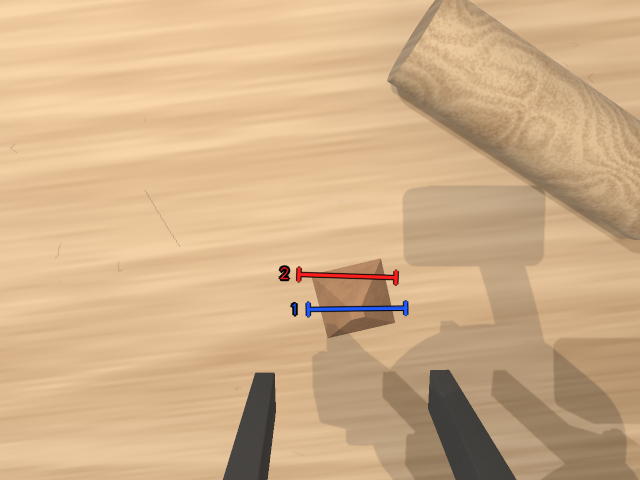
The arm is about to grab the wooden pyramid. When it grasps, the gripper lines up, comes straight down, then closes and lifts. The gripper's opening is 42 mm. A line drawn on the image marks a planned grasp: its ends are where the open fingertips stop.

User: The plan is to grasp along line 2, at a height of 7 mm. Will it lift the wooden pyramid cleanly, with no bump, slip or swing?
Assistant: No
